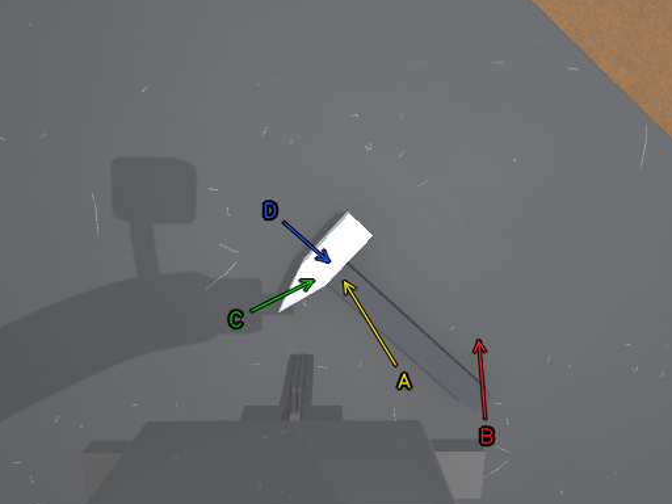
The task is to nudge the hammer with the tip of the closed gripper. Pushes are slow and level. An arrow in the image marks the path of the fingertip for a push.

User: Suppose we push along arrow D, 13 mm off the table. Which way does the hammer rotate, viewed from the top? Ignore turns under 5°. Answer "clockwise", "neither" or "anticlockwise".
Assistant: neither
